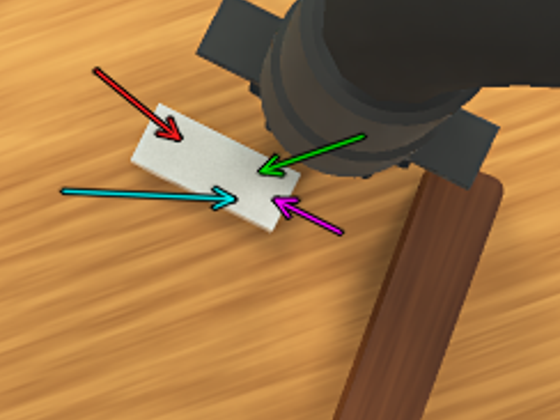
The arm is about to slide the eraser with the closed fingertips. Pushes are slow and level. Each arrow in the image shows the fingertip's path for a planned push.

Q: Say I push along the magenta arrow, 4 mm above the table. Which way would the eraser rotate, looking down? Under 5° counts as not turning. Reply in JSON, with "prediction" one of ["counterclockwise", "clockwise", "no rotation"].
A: {"prediction": "no rotation"}
